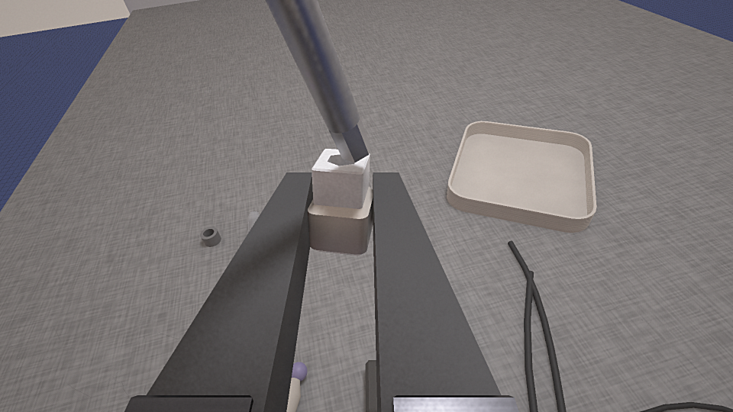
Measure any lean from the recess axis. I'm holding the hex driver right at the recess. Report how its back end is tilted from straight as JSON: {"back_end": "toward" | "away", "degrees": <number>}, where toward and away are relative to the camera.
{"back_end": "toward", "degrees": 26}
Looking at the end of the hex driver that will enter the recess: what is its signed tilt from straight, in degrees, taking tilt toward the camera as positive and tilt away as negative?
-26°
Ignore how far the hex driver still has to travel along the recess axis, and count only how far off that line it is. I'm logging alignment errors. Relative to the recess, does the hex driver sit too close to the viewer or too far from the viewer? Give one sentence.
It sits too close to the viewer.
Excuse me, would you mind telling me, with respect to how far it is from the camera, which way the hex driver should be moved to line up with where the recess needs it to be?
Farther from the camera
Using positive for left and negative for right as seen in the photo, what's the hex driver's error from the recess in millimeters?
-3 mm
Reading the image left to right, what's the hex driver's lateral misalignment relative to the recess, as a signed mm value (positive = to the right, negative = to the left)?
+3 mm
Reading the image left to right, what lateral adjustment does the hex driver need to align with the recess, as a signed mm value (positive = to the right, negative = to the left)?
-3 mm
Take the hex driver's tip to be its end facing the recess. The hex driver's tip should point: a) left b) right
a
